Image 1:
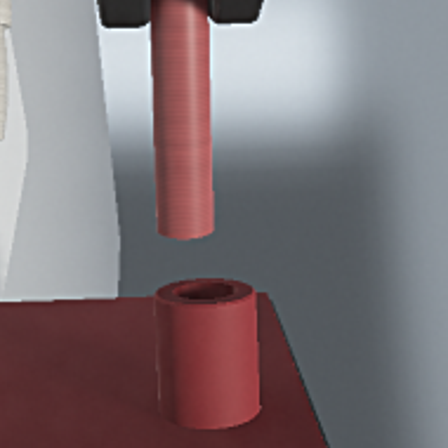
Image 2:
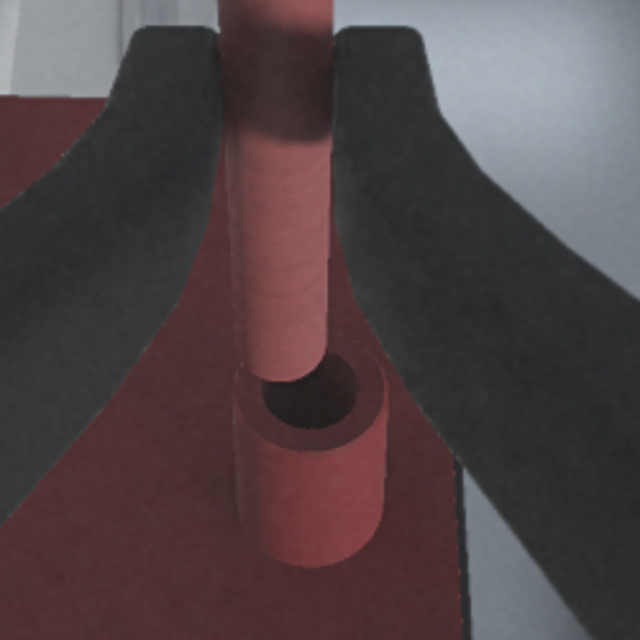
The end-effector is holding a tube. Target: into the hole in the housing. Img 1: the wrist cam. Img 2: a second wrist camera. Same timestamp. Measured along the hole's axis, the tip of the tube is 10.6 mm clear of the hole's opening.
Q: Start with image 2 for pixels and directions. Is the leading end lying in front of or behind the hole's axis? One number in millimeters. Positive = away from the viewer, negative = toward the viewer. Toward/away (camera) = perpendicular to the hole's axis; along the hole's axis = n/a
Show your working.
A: Image 2: leading end at (280, 340), hole at (310, 387)
Image 1: leading end at (185, 229), hole at (204, 290)
Let g be the gap along the axis, d the offset away from image 2's camera, and s the offset to the right in image 2
s ≈ -2.9 mm
In image 2 it looks 4.4 mm out along the axis: 0.62 g + 0.79 d + 0.01 s = 4.4
In image 1 it looks 9.5 mm out along the axis: 0.96 g + 0.26 d + 0.02 s = 9.5
Solving: g = 10.7 mm, d = -2.8 mm
Answer: -2.8
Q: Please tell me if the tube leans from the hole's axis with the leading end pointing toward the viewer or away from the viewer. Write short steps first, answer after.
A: Leading end at (280, 340)
30 mm back along its center line: (277, 144)
If it were straight, that would be at (276, 107)
The difference has a component of 34.0 px toward the viewer
At about 7.95 px/mm, that's 34.0 / 7.95 = 4.3 mm
Its back end leans asin(4.3 / 30) = 8° that way, so its leading end points away from the viewer
Answer: Away
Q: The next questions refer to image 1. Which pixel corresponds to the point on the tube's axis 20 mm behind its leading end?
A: (181, 103)
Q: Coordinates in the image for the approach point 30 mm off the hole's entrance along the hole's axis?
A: (197, 103)
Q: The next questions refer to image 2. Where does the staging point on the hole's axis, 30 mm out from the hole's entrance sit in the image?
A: (309, 175)
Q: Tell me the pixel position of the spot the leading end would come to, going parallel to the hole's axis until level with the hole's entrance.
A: (282, 409)
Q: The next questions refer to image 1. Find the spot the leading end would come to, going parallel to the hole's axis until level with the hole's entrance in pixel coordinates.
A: (187, 296)
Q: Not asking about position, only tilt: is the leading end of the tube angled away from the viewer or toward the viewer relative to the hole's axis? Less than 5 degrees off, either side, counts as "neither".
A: Away
